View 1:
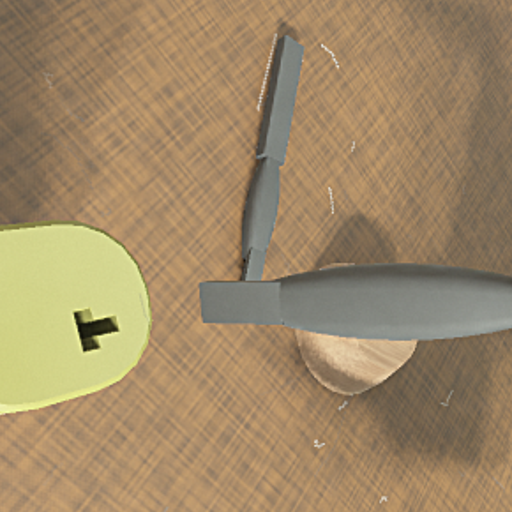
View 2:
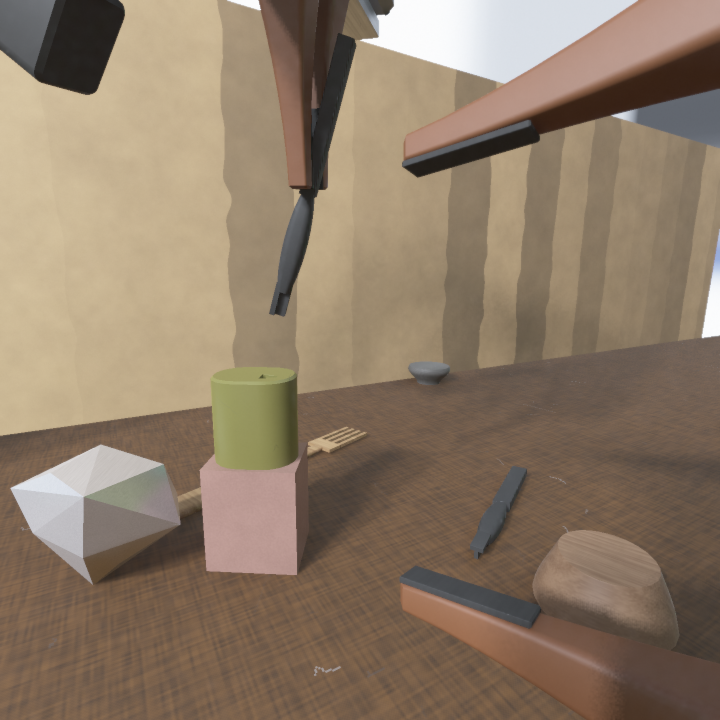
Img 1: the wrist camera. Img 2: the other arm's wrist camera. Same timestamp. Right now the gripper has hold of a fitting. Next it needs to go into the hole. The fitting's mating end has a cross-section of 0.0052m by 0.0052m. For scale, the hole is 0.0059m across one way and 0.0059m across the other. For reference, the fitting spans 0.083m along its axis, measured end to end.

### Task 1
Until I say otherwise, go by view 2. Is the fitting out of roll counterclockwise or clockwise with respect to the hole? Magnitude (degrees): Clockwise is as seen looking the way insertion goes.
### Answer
clockwise, 0.1°

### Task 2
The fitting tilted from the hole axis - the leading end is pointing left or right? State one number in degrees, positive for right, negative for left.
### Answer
-14.4

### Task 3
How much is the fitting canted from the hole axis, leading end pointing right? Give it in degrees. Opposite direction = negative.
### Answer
-14.4

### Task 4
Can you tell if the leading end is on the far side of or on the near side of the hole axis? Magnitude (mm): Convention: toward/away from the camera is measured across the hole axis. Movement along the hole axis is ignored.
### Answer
near side, 1.0 mm

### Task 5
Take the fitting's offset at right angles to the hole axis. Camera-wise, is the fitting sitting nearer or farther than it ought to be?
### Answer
nearer

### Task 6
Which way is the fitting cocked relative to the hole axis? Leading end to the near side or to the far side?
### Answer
far side

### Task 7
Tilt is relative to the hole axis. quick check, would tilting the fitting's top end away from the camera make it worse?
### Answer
no
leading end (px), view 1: [212, 299]
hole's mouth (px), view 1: [98, 327]
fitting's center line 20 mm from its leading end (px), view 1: [352, 300]
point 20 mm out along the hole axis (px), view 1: [173, 308]
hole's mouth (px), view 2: [268, 376]
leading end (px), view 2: [277, 314]
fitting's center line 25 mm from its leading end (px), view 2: [295, 245]
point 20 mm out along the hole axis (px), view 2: [266, 321]
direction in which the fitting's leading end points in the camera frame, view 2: [-0.30, 0.87, 0.40]
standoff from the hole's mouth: 22.7 mm
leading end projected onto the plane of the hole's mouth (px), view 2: [279, 376]
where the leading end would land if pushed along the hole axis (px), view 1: [124, 321]
